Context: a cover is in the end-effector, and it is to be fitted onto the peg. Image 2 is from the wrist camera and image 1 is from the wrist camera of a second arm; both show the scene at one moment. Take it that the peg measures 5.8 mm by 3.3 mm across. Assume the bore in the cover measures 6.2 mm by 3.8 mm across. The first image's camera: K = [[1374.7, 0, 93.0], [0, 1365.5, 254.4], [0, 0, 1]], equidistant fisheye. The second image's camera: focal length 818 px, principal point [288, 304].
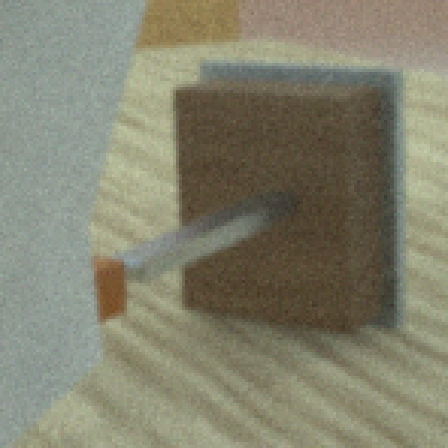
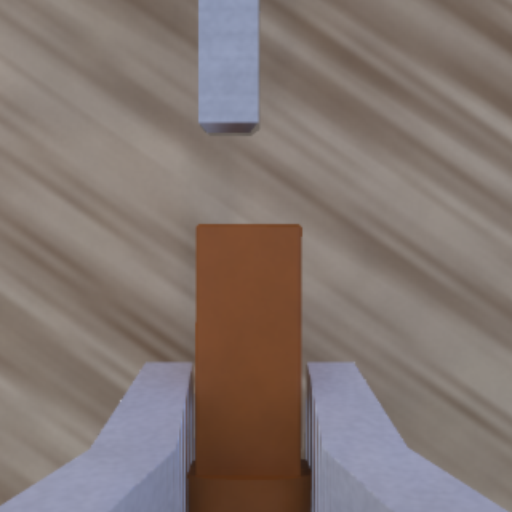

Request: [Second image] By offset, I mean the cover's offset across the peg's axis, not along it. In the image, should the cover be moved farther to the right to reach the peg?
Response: No
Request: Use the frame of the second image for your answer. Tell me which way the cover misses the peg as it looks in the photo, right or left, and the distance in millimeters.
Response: Right, 2 millimeters
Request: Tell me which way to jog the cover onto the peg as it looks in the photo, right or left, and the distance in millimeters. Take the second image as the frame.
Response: Left, 2 millimeters
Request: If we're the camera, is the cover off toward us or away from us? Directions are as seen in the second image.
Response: toward us
